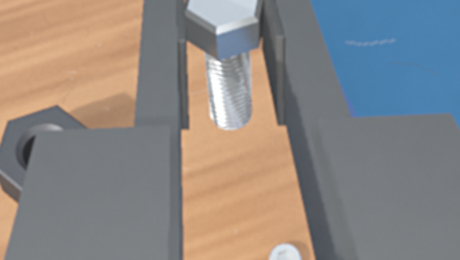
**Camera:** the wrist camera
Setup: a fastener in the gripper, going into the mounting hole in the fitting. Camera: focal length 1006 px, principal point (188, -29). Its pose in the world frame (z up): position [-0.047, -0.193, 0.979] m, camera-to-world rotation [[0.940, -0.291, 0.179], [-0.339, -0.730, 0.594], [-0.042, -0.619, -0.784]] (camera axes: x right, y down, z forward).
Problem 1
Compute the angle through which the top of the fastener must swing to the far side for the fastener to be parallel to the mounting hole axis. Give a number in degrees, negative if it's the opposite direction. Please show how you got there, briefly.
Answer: If it were straight, the fastener would be seen about 30° from end-on
It's seen about 35° from end-on
Its top leans 35 - 30 = 5° to the far side, so its lower end points to the near side
=> -5

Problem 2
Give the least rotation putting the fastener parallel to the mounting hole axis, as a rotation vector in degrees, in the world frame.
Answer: [5, 0, 0]

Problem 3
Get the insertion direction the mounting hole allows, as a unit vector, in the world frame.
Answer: [0.00, 0.00, -1.00]

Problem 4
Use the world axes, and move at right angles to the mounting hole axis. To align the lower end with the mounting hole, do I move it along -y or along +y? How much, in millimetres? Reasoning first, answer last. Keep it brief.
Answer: Move right ≈ -35.8 mm, along [0.99, -0.17, 0.00]
Move to the far side ≈ 2.7 mm, along [0.17, 0.99, 0.00]
y: -35.8 × -0.17 + 2.7 × 0.99 = 8.8 mm
=> 8.8 mm +y

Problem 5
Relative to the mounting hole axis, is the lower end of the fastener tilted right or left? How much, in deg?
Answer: 1° right

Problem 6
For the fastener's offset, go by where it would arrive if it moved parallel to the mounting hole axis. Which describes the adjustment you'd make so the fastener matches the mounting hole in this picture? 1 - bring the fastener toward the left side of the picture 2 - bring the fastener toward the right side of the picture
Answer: 1

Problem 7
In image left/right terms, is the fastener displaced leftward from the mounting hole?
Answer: No

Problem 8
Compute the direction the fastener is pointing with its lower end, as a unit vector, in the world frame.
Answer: [0.00, -0.09, -1.00]

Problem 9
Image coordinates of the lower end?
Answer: (231, 113)

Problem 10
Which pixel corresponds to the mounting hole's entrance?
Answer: (43, 148)

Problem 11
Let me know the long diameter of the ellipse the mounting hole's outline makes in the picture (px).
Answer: 45

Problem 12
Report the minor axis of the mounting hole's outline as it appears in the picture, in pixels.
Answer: 38

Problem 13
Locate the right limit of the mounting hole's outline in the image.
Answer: (65, 144)

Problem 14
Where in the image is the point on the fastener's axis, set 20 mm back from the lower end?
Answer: (226, 45)

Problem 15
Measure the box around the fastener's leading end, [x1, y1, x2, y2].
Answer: [210, 97, 252, 130]

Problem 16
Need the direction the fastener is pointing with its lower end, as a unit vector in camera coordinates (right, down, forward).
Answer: [0.07, 0.68, 0.73]

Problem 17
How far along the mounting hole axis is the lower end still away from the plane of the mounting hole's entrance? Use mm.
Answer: 5.2 mm
